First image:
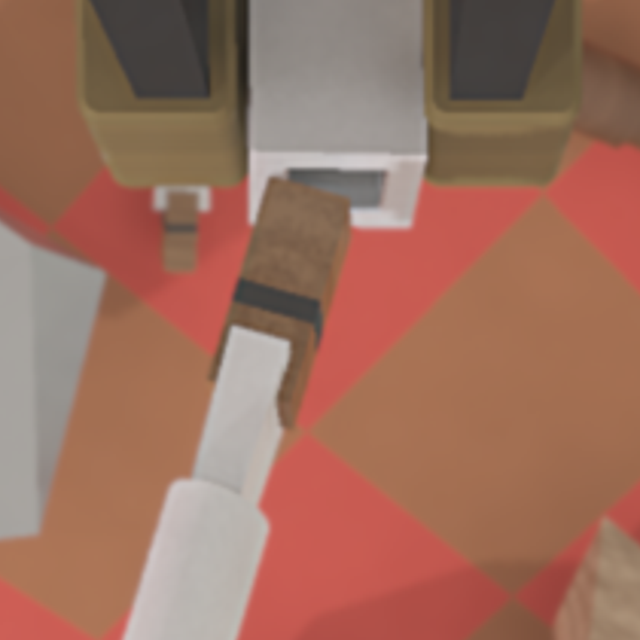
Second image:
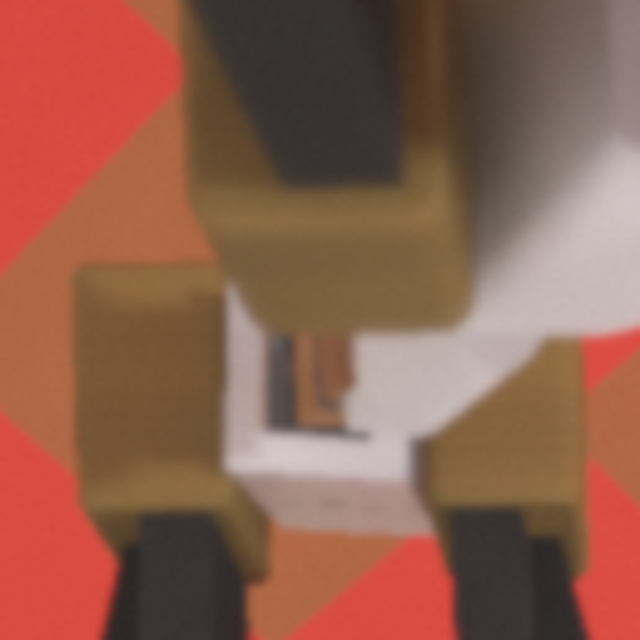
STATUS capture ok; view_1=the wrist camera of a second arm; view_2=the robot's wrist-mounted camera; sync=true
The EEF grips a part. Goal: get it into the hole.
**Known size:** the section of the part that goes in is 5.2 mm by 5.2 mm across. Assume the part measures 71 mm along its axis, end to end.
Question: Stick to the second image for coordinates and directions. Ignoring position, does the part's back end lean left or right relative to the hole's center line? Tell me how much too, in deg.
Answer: 17° right

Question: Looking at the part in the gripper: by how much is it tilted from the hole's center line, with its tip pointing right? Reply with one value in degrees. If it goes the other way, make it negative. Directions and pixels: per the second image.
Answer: -17

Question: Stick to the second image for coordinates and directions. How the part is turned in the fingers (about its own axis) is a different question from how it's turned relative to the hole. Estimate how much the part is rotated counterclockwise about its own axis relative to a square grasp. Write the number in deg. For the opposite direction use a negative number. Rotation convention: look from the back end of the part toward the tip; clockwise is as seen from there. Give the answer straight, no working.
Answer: 0

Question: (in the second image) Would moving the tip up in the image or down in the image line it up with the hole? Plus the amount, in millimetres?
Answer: 0.2 mm up

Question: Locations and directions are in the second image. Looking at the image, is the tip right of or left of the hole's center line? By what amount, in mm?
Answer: 1.4 mm right
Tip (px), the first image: x=311, y=204
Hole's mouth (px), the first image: x=334, y=191
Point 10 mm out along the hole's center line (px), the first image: x=337, y=349
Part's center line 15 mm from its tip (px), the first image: x=243, y=432
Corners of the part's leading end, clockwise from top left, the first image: x=268, y=173, x=352, y=197, x=353, y=233, x=273, y=211
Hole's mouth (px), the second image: x=317, y=380
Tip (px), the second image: x=340, y=380
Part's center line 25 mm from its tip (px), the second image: x=431, y=291
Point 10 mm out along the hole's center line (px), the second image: x=293, y=344
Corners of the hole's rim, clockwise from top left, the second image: x=267, y=323, x=371, y=329, x=368, y=437, x=264, y=431
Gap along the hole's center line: 0.9 mm
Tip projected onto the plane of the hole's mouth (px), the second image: x=342, y=383
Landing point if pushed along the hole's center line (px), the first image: x=311, y=190

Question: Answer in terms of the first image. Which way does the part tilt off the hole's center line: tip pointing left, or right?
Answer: Right

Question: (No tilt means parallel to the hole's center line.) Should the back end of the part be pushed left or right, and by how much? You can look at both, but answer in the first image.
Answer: Right, 17°
